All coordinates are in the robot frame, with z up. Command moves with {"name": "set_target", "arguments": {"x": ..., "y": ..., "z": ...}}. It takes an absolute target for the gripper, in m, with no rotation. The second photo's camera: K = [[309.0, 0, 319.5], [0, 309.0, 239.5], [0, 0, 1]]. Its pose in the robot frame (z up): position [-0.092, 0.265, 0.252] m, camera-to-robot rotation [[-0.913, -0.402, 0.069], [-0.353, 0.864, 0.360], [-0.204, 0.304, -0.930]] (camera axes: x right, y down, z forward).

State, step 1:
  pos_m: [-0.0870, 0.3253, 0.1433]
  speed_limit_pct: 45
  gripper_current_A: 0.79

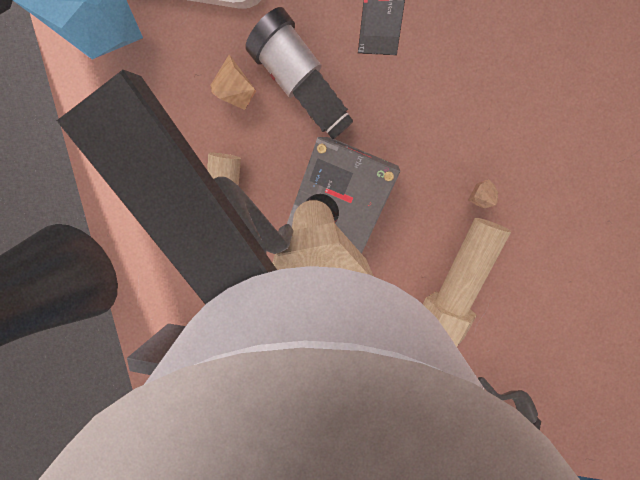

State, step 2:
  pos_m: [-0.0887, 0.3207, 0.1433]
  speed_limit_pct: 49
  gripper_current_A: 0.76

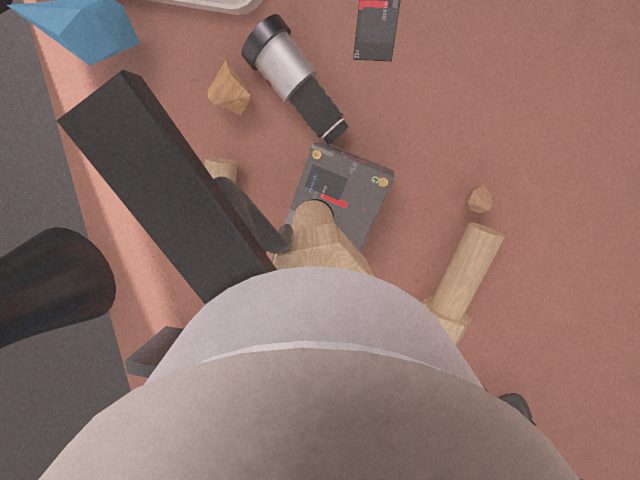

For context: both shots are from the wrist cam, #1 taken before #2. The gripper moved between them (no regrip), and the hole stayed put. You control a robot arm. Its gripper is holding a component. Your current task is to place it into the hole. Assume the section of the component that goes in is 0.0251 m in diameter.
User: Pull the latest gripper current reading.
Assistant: 0.76 A
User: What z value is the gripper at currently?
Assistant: 0.1433 m
